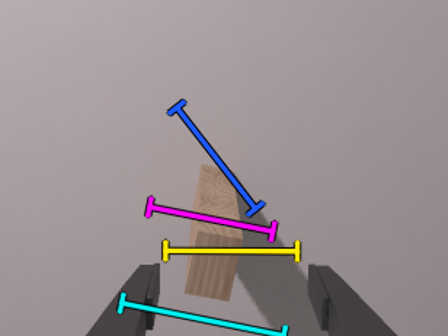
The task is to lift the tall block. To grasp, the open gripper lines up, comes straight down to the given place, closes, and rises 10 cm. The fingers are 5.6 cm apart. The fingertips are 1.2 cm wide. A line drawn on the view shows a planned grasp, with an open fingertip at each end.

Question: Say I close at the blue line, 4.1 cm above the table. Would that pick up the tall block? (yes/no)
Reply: no
